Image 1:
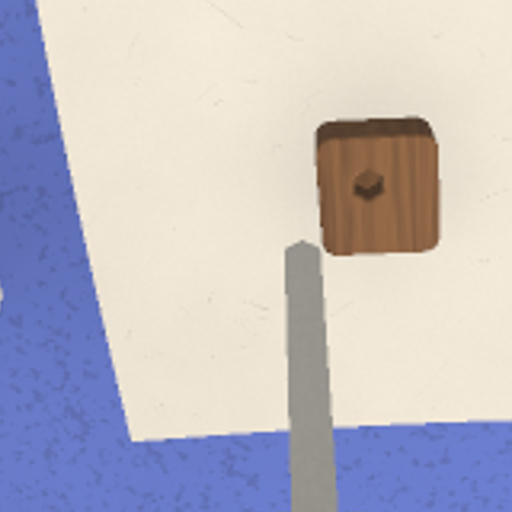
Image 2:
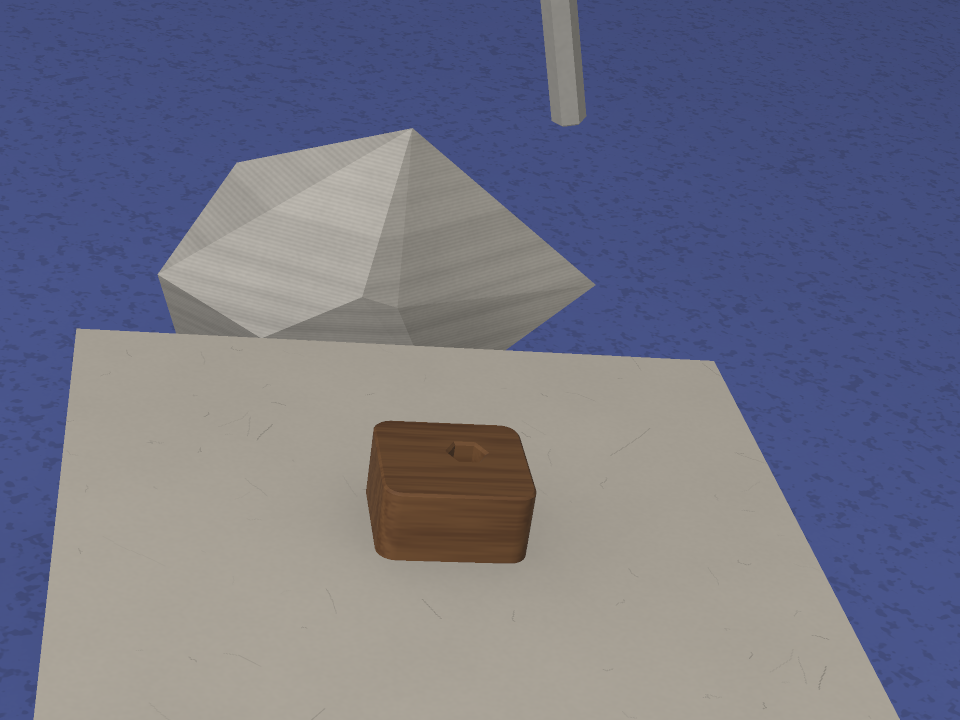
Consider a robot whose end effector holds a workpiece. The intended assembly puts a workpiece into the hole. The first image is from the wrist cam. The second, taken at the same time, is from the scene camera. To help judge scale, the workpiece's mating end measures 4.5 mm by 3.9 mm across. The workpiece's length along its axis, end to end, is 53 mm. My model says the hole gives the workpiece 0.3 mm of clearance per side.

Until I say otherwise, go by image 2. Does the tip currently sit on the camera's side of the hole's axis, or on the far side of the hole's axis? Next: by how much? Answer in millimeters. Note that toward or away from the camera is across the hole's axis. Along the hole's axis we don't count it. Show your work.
Image 2: tip at (569, 120), hole at (467, 451)
Image 1: tip at (302, 254), hole at (367, 185)
Let g be the gap along the axis, d the offset away from image 2's camera, and s the offset to the right in image 2
s ≈ 6.5 mm
In image 2 it looks 44.0 mm out along the axis: 0.86 g + 0.51 d - 0.01 s = 44.0
In image 1 it looks -8.0 mm across the axis (right is positive): -0.95 d + 0.3 s = -8.0
Solving: g = 45.0 mm, d = 10.5 mm
=> Far side, 10.5 mm

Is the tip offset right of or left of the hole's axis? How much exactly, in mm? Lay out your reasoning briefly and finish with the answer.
Tip at (569, 120), hole at (467, 451)
Gap along the axis ≈ 45.0 mm
Pushed straight in, it lands at (519, 421)
Its miss has a component of 47.2 px right
Scale that way ≈ 7.28 px/mm
Offset = 47.2 / 7.28 = 6.5 mm
=> Right, 6.5 mm

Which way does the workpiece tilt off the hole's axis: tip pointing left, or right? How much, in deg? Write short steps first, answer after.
Tip at (569, 120)
10 mm back along its center line: (562, 47)
If it were straight, that would be at (581, 46)
The difference has a component of 18.2 px left
At about 7.95 px/mm, that's 18.2 / 7.95 = 2.3 mm
Its tail end leans asin(2.3 / 10) = 13° that way, so its tip points right
=> Right, 13°

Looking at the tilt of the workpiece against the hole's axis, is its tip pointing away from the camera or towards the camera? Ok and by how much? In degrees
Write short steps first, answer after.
If it were straight, the workpiece would be seen about 70° from end-on
It's seen about 66° from end-on
Its tail end leans 70 - 66 = 4° towards the camera, so its tip points away from the camera
=> Away, 4°
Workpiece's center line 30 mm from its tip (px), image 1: (312, 465)
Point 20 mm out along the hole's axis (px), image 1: (374, 234)
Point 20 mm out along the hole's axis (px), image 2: (486, 320)
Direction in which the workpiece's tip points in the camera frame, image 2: [0.11, 0.85, 0.52]
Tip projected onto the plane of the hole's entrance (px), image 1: (307, 137)
